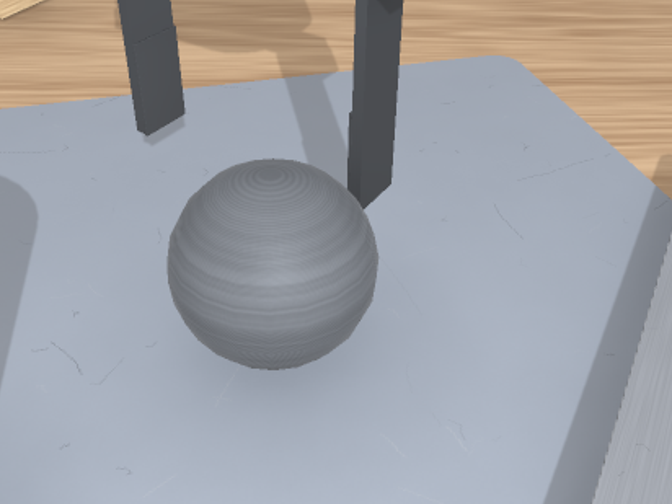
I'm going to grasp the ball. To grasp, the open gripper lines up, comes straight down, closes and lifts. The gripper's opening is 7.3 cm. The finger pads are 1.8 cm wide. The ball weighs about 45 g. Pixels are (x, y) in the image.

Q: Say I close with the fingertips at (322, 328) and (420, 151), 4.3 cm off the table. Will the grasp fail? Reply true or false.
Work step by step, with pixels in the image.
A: Way in: clear.
The fingers overlap it by 0.2 cm from their tips.
They meet a corner or a slope.
That's too steep for friction to hold.
Answer: true
